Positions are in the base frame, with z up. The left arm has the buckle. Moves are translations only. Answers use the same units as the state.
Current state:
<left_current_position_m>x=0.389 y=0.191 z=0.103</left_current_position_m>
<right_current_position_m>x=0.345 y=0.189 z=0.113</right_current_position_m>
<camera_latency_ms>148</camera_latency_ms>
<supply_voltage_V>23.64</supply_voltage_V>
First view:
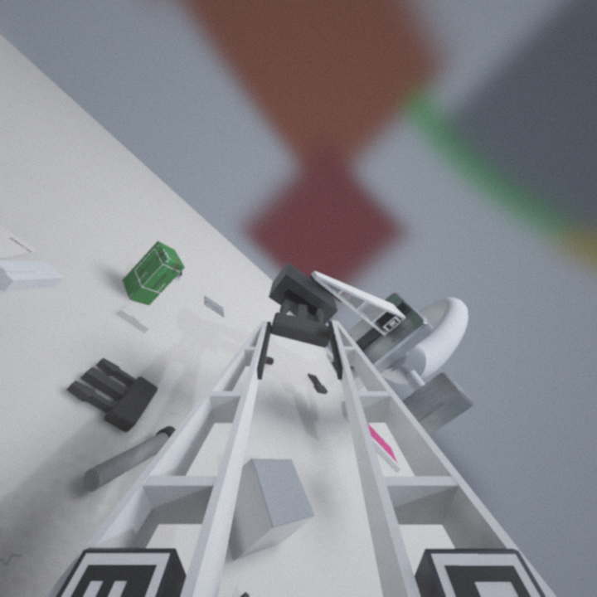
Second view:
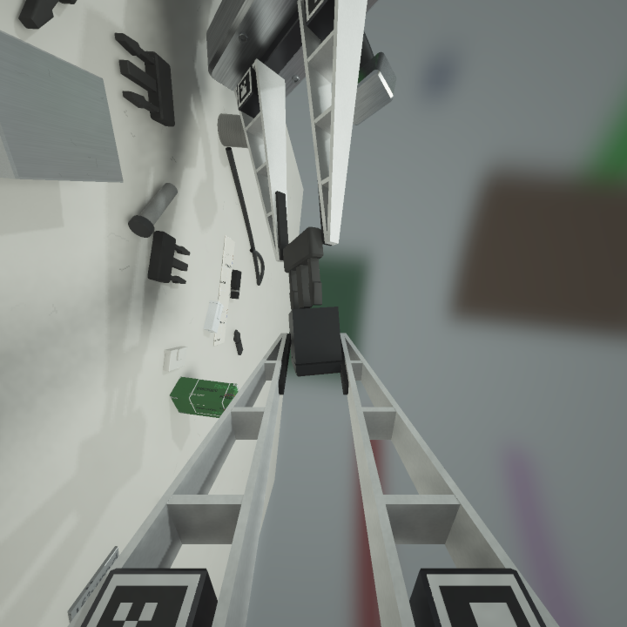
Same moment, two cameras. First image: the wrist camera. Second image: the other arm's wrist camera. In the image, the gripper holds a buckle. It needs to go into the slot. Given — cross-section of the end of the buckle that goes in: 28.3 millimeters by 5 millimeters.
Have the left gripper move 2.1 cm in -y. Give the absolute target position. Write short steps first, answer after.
Now at x=0.389 y=0.191 z=0.103
Move by x=0.000 y=-0.021 z=0.000
x: 0.389 + 0.000 = 0.389
y: 0.191 - 0.021 = 0.170
z: 0.103 + 0.000 = 0.103
Answer: x=0.389 y=0.170 z=0.103
